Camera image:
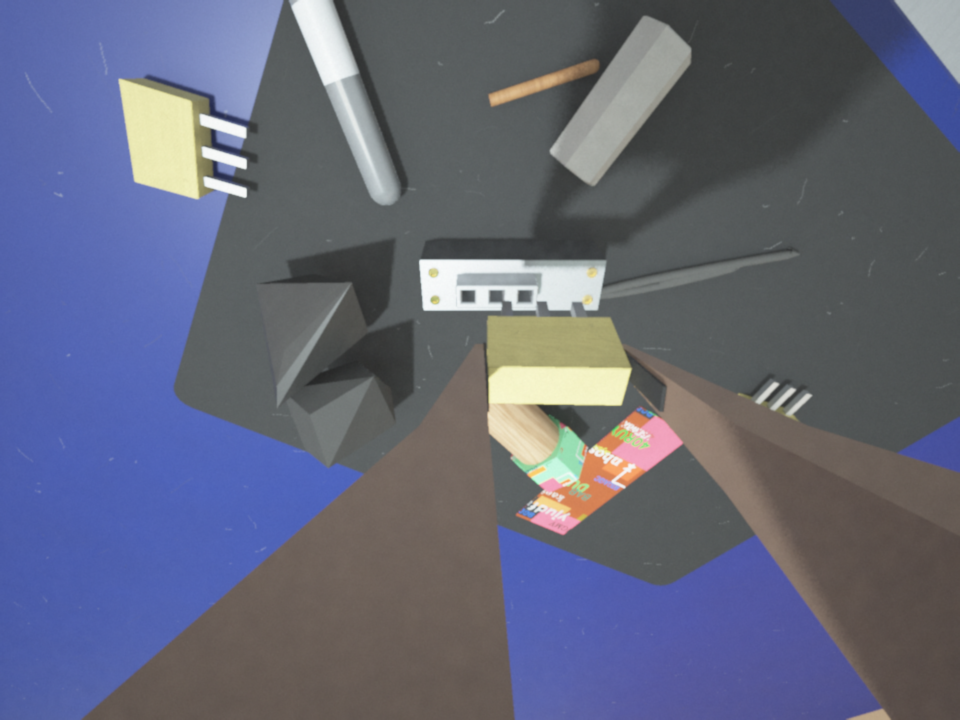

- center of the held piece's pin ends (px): x=541, y=305
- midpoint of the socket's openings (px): x=496, y=297
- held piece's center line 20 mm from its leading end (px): x=547, y=339
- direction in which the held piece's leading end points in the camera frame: [0.02, -0.61, 0.79]
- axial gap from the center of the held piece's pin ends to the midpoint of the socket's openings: 31.0 mm
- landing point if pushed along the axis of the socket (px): x=531, y=269
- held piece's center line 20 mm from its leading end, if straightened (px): x=549, y=336
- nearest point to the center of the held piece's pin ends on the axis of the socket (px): x=499, y=335
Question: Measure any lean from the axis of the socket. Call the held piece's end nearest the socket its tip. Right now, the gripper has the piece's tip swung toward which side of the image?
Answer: Right
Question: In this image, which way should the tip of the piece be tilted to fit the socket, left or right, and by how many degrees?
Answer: Left, 2 degrees
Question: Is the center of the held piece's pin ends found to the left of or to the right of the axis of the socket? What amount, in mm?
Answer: 16.1 mm right
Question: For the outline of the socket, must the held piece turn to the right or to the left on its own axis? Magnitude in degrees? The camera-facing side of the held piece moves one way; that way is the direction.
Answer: 0°
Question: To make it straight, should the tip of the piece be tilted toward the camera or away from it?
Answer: The tip should be tilted 3° away from the camera.
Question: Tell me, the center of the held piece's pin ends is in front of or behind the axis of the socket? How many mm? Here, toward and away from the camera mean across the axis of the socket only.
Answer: 9.2 mm in front
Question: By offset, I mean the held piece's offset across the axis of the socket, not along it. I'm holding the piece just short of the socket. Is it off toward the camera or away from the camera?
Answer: It's off toward the camera.
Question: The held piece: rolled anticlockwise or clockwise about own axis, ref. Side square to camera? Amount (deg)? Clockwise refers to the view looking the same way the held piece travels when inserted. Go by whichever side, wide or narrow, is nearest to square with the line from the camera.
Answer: 14° clockwise
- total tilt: 3°
